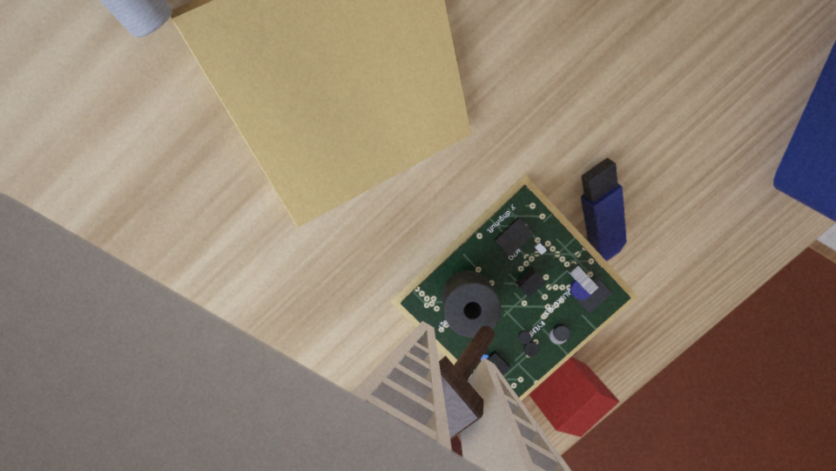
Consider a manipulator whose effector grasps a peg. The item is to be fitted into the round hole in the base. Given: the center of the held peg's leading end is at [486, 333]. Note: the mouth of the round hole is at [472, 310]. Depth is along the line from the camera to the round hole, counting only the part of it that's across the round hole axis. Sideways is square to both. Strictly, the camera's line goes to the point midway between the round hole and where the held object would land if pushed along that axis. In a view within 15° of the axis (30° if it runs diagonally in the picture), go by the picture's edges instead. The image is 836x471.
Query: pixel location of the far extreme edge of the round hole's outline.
[475, 318]

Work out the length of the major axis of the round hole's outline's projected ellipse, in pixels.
18 px

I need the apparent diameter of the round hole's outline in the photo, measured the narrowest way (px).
17 px

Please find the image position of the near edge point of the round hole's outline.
[469, 302]

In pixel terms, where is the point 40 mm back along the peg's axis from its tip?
[447, 392]

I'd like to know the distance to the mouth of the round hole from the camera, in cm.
16.1 cm

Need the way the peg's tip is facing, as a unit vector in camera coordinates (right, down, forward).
[0.35, -0.16, 0.92]

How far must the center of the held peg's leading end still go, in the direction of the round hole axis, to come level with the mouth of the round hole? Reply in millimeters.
5.0 mm

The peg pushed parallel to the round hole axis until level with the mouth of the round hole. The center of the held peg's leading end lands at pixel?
[484, 327]

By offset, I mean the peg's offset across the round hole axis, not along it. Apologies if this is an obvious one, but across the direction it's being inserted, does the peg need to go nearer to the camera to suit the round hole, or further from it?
nearer

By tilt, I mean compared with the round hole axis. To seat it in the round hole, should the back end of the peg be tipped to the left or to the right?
right

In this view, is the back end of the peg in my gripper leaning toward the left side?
Yes

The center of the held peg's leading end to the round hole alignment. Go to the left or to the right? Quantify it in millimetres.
left, 1.6 mm
